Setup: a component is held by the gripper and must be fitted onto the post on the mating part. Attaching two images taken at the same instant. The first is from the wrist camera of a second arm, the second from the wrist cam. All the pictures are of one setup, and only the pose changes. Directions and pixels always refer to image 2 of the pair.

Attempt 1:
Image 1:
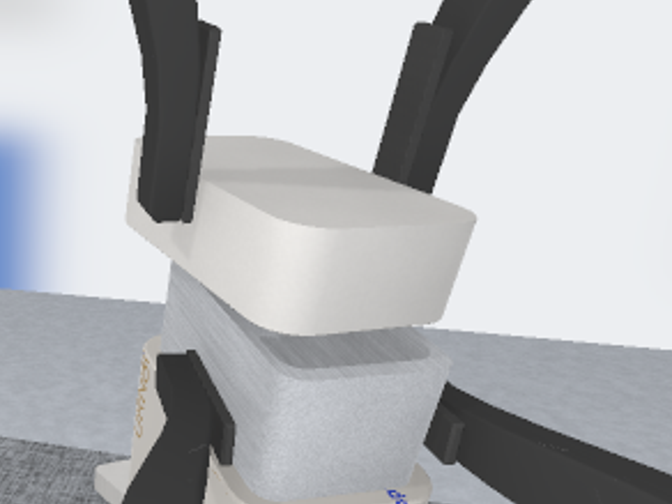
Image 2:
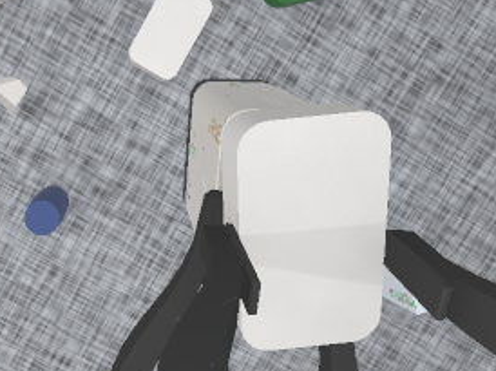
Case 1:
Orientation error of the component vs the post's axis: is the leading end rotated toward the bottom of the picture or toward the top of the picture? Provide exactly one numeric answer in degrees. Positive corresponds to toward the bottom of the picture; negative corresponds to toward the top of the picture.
2

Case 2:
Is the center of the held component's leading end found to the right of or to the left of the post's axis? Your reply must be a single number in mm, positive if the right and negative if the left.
-3.6

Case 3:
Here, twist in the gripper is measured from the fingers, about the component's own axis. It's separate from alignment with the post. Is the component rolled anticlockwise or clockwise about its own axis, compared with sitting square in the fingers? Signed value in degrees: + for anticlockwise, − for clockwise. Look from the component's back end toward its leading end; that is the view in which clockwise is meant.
7

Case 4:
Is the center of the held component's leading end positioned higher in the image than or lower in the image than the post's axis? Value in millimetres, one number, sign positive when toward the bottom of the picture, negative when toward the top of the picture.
-6.8

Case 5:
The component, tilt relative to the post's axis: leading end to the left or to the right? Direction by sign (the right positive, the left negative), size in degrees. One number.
-3

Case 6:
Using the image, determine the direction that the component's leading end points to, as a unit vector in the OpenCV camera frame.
[-0.04, -0.31, 0.95]

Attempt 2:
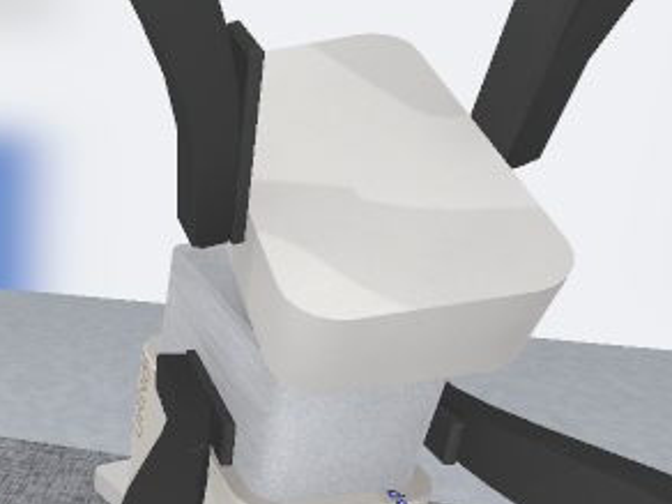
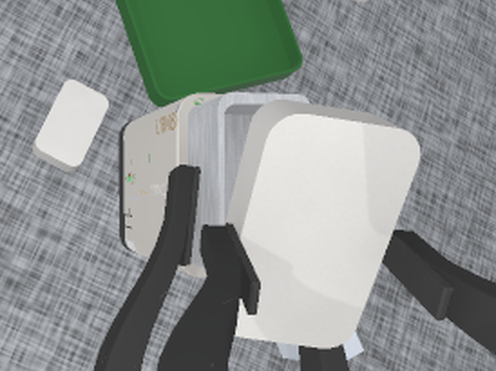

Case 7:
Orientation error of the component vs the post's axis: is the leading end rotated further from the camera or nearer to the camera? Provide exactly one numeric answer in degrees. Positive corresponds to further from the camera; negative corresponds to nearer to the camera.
13

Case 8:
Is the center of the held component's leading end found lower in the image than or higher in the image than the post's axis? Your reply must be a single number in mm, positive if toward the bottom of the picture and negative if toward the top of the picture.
8.3

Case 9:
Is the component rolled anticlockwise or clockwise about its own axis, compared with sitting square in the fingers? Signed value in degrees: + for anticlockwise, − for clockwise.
-7

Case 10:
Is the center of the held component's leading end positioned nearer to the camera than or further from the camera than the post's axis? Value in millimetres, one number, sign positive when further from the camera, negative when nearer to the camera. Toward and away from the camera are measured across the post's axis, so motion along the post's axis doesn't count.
0.4

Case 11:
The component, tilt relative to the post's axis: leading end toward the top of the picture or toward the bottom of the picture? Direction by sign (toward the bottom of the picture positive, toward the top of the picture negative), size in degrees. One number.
-20

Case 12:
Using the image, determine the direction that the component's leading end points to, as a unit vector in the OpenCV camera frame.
[0.01, -0.38, 0.92]

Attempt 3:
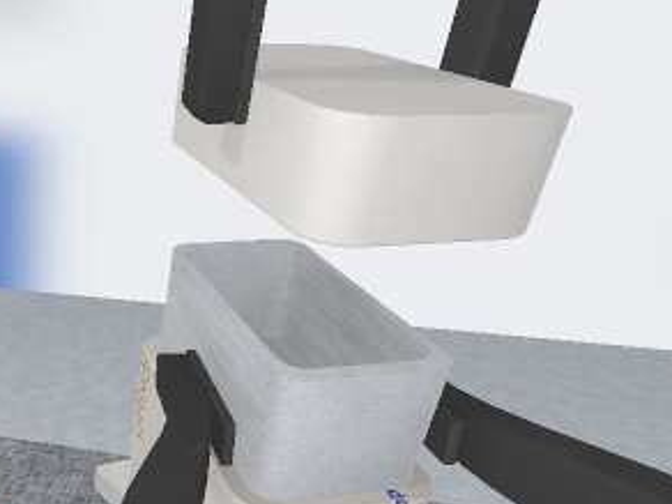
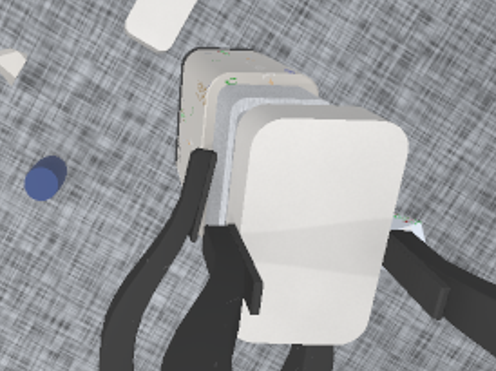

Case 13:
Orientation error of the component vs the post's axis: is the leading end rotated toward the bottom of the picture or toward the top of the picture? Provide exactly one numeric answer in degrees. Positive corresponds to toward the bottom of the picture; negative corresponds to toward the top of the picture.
0

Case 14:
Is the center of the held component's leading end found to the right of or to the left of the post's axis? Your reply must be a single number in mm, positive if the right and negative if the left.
0.0

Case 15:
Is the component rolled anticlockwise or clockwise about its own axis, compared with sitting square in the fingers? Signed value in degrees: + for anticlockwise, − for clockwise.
0

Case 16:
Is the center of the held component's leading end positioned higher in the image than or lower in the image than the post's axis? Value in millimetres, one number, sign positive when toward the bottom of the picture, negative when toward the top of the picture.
0.0

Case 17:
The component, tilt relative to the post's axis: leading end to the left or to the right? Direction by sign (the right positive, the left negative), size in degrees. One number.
0

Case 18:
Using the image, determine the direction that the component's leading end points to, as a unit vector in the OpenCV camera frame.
[0.01, -0.38, 0.92]

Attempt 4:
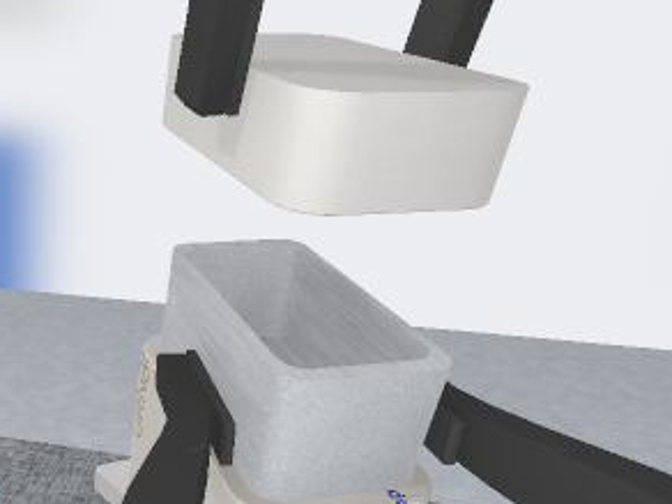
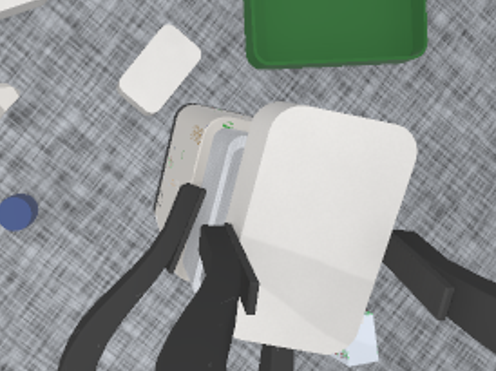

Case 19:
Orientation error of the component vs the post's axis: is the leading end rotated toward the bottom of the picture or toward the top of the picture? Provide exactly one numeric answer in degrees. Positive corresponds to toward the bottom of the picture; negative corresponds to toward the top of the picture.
0

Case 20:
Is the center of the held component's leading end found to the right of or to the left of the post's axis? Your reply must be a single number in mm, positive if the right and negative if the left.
3.1

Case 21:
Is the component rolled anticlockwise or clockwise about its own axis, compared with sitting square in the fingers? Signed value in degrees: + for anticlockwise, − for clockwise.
-10

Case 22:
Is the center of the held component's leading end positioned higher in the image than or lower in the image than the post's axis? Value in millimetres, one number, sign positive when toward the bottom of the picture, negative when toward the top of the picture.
-8.9

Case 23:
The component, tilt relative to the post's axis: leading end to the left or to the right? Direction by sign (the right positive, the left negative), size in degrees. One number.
0

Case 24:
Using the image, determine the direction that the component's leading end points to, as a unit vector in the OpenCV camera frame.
[-0.02, -0.25, 0.97]

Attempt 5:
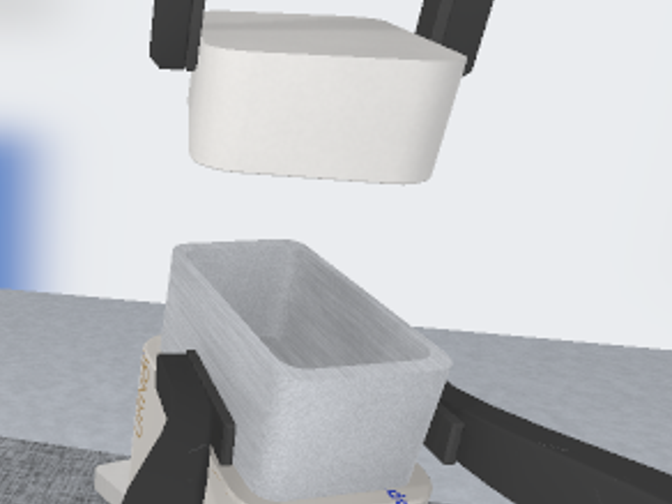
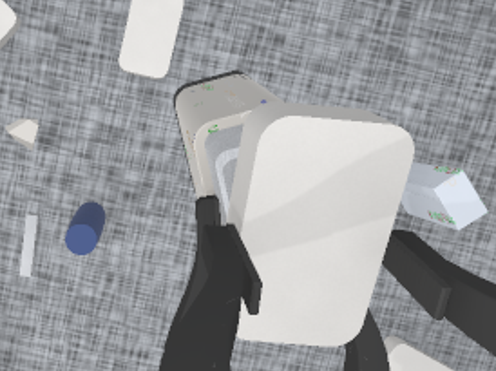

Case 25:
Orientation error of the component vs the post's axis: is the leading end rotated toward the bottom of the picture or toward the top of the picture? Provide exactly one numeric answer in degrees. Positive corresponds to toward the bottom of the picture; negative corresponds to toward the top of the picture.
0

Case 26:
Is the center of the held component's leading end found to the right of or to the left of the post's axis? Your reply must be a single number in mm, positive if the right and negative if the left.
-3.5

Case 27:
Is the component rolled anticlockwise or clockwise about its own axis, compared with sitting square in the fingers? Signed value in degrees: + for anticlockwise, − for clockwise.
-4

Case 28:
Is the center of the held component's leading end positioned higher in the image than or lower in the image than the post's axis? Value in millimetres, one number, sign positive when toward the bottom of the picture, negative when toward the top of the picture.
-13.2

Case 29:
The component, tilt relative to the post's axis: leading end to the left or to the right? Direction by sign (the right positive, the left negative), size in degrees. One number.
0

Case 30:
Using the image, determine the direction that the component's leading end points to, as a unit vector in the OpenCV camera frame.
[0.01, -0.38, 0.92]

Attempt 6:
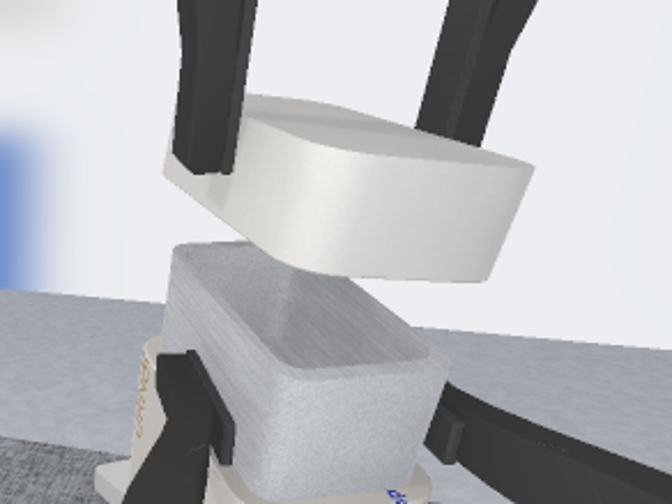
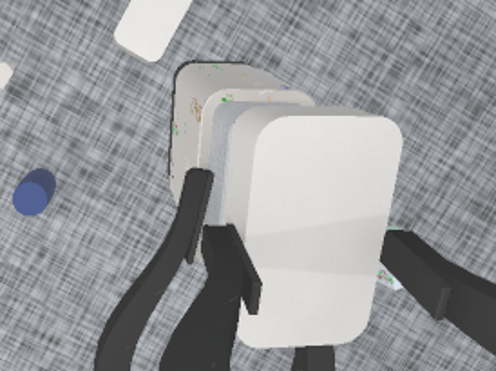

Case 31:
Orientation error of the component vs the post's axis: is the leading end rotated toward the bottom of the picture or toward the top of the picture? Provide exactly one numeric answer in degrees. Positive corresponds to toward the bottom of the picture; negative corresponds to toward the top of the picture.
3

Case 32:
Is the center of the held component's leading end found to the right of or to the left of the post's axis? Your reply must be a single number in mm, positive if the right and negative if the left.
0.0

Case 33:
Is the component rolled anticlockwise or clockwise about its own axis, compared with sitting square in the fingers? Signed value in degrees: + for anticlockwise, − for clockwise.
0

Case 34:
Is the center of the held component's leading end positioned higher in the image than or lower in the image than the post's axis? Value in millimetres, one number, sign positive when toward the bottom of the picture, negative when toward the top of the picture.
-3.1

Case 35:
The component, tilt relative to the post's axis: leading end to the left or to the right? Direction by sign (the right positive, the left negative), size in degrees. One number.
-6

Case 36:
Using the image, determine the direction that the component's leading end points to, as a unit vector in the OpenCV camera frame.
[-0.13, -0.32, 0.94]
